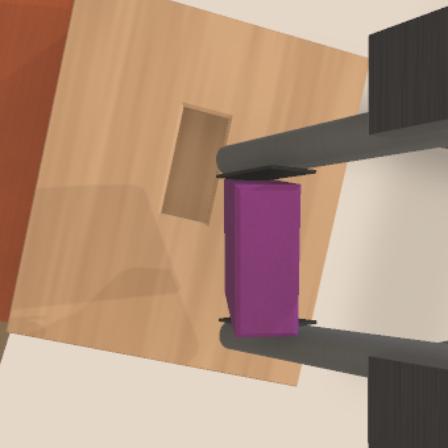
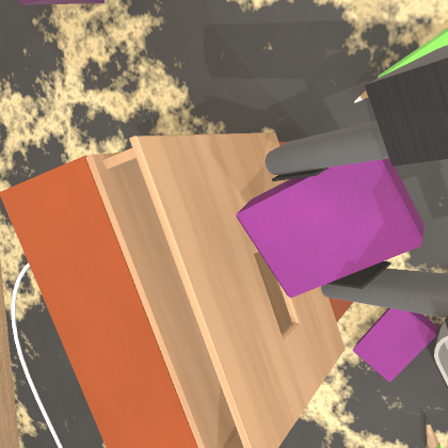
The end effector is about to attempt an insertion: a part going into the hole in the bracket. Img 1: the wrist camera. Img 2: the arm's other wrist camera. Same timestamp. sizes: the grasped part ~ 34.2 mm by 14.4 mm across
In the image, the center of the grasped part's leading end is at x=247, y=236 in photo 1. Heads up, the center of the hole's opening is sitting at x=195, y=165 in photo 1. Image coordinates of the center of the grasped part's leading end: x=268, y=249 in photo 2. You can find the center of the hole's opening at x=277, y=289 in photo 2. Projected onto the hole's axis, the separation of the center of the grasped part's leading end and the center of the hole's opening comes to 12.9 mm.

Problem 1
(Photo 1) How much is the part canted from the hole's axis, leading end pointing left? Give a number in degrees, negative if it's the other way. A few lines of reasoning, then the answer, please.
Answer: Leading end at x=247, y=236
50 mm back along its center line: x=267, y=262
If it were straight, that would be at x=276, y=231
The difference has a component of 9.0 px left
At about 4.48 px/mm, that's 9.0 / 4.48 = 2.0 mm
Its rear end leans asin(2.0 / 50) = 2° that way, so its leading end points right
Final answer: -2

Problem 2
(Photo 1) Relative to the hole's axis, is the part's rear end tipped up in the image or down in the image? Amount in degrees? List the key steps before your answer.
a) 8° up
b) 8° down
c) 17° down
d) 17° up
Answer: Leading end at x=247, y=236
50 mm back along its center line: x=267, y=262
If it were straight, that would be at x=276, y=231
The difference has a component of 31.8 px down in the image
At about 4.55 px/mm, that's 31.8 / 4.55 = 7.0 mm
Its rear end leans asin(7.0 / 50) = 8° that way, so its leading end points up in the image
Final answer: b

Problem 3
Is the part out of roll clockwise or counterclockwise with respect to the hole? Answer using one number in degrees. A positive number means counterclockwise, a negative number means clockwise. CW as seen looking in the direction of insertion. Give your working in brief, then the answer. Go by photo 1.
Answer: Across its leading end, its midline runs from x=228, y=236 to x=267, y=236
Matched to the hole, that would run from x=228, y=231 to x=266, y=240
So it's rolled about 13° counterclockwise
Final answer: 13

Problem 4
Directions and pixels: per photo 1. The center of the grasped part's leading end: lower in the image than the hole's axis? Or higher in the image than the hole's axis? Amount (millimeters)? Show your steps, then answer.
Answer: Leading end at x=247, y=236, hole at x=195, y=165
Gap along the axis ≈ 12.9 mm
Pushed straight in, it lands at x=242, y=237
Its miss has a component of 71.4 px down in the image
Scale that way ≈ 3.13 px/mm
Offset = 71.4 / 3.13 = 22.8 mm
Final answer: Lower, 22.8 mm

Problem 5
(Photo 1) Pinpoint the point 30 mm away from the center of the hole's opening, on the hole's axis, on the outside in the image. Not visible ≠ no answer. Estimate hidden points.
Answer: x=199, y=149

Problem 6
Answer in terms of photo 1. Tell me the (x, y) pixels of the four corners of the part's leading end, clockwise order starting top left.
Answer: x=227, y=183, x=267, y=183, x=267, y=287, x=228, y=287

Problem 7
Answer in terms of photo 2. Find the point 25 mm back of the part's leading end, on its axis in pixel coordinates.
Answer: x=329, y=221

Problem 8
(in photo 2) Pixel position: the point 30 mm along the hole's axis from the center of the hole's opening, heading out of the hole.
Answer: x=345, y=274

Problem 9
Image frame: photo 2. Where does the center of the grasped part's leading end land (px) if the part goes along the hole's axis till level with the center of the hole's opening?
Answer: x=237, y=257

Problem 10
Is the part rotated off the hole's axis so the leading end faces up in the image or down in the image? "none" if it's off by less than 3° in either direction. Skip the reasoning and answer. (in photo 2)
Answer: Down

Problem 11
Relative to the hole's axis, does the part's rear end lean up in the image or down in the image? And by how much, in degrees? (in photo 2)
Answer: Up, 8°

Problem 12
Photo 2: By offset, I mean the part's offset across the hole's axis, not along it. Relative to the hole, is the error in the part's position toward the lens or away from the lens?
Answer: Toward the lens

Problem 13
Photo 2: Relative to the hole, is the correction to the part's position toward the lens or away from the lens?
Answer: Away from the lens
